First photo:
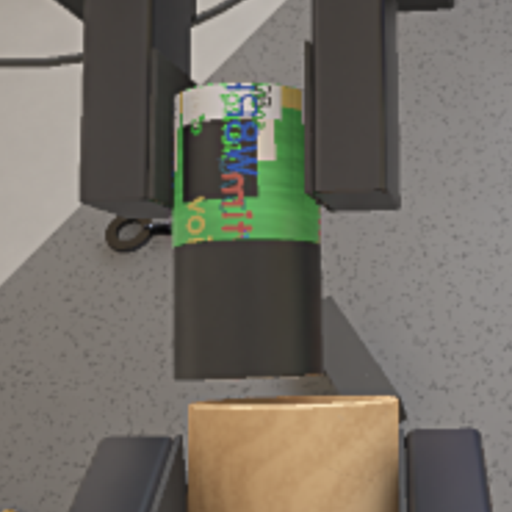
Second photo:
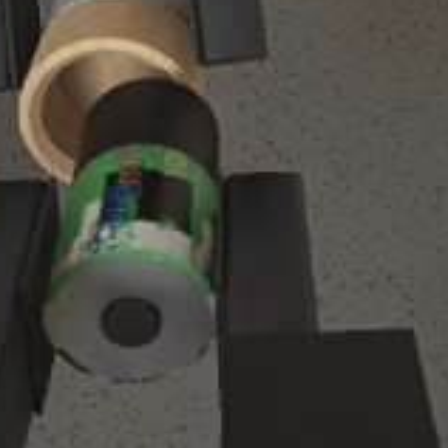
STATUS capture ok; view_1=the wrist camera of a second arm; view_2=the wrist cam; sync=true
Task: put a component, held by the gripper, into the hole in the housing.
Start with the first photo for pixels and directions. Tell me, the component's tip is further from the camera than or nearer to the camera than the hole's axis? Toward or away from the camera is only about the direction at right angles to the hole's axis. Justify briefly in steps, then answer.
The first photo: leading end at (249, 378), hole at (294, 400)
The second photo: leading end at (151, 135), hole at (110, 119)
Let g be the gap along the axis, d the offset away from the first photo's camera, and s the offset to the right in the first photo
s ≈ -7.8 mm
In the first photo it looks 4.0 mm out along the axis: 1.0 g + 0.05 d = 4.0
In the second photo it looks 1.5 mm out along the axis: 0.54 g + 0.75 d + 0.39 s = 1.5
Solving: g = 3.8 mm, d = 3.3 mm
Final answer: further
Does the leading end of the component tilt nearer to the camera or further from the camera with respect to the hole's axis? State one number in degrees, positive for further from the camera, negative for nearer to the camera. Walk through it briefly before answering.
Leading end at (249, 378)
50 mm back along its center line: (246, 100)
If it were straight, that would be at (250, 100)
The difference has a component of 0.3 px further from the camera
At about 1.37 px/mm, that's 0.3 / 1.37 = 0.2 mm
Its rear end leans asin(0.2 / 50) = 0° that way
Final answer: 0
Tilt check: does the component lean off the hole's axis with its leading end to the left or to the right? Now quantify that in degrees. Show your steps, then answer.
Leading end at (249, 378)
50 mm back along its center line: (246, 100)
If it were straight, that would be at (250, 100)
The difference has a component of 3.8 px to the left
At about 5.55 px/mm, that's 3.8 / 5.55 = 0.7 mm
Its rear end leans asin(0.7 / 50) = 1° that way, so its leading end points to the right
Final answer: right, 1°
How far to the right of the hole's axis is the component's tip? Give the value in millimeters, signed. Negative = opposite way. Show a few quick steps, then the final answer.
Leading end at (249, 378), hole at (294, 400)
Gap along the axis ≈ 3.9 mm
Pushed straight in, it lands at (249, 400)
Its miss has a component of 45.4 px to the left
Scale that way ≈ 5.83 px/mm
Offset = 45.4 / 5.83 = 7.8 mm
Final answer: -7.8
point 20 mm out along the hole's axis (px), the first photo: (294, 284)
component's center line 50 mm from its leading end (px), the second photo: (131, 319)
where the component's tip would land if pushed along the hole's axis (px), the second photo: (153, 124)
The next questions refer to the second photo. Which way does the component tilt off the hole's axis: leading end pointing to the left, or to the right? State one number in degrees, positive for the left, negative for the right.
1
